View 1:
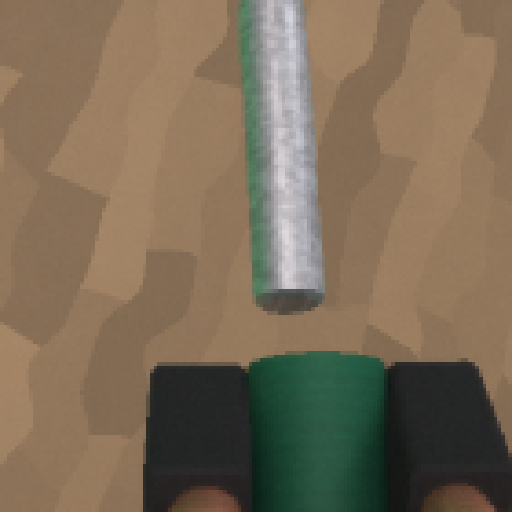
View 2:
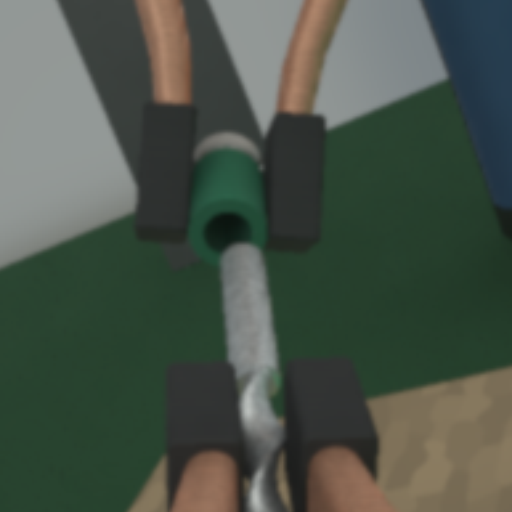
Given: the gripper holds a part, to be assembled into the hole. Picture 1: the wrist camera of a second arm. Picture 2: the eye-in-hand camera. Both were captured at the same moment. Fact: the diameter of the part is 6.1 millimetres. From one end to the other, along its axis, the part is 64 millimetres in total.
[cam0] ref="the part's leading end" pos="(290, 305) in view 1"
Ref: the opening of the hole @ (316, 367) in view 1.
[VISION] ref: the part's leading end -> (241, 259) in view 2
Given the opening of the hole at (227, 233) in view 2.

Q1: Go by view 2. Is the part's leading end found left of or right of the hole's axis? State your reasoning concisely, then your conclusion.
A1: Leading end at (241, 259), hole at (227, 233)
Gap along the axis ≈ 5.6 mm
Pushed straight in, it lands at (241, 240)
Its miss has a component of 13.1 px right
Scale that way ≈ 6.86 px/mm
Offset = 13.1 / 6.86 = 1.9 mm
So: Right
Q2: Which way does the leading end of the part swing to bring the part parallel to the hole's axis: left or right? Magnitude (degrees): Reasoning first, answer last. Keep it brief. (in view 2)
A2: Leading end at (241, 259)
50 mm back along its center line: (268, 507)
If it were straight, that would be at (249, 499)
The difference has a component of 18.4 px right
At about 9.33 px/mm, that's 18.4 / 9.33 = 2.0 mm
Its back end leans asin(2.0 / 50) = 2° that way, so its leading end points left
So: Right, 2 degrees
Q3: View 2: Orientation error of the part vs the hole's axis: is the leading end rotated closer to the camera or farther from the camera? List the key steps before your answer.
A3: If it were straight, the part would be seen about 31° from end-on
It's seen about 33° from end-on
Its back end leans 33 - 31 = 2° farther from the camera, so its leading end points closer to the camera
So: Closer
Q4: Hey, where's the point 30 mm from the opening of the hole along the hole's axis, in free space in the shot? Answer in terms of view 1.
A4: (308, 36)
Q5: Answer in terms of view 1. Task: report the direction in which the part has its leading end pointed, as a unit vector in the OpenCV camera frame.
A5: [0.04, 0.92, -0.40]
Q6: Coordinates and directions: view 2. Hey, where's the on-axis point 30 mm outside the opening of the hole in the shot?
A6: (230, 353)
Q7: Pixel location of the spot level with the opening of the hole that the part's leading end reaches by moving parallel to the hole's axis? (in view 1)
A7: (291, 370)
